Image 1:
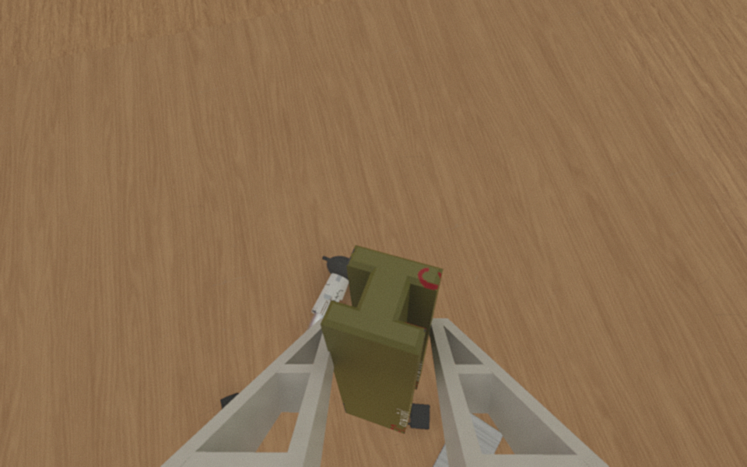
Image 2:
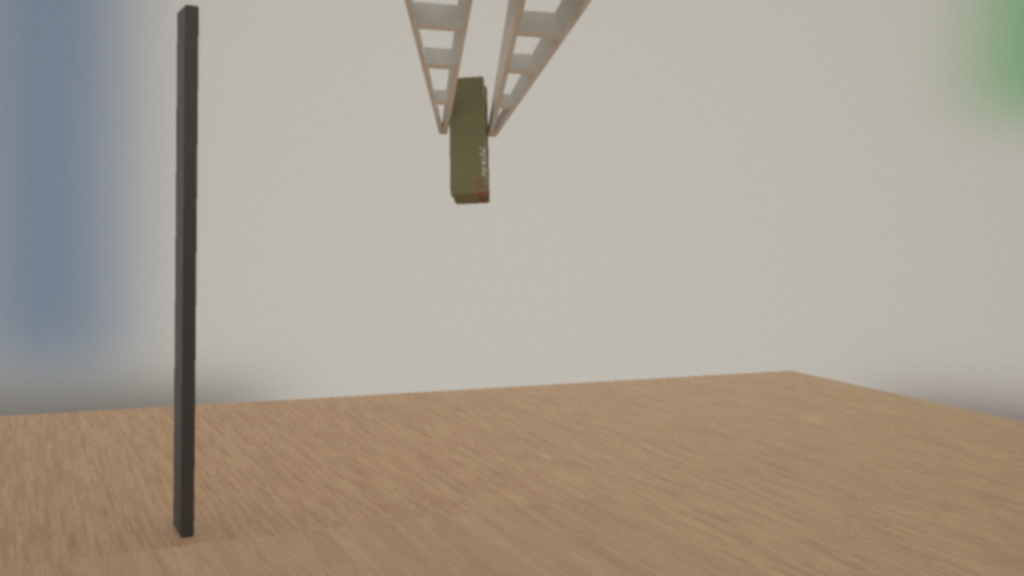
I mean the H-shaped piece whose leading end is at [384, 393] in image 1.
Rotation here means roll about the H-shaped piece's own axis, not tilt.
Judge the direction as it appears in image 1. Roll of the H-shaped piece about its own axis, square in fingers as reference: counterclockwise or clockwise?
Clockwise
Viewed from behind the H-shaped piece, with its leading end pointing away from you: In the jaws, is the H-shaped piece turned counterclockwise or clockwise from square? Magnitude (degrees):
18° clockwise
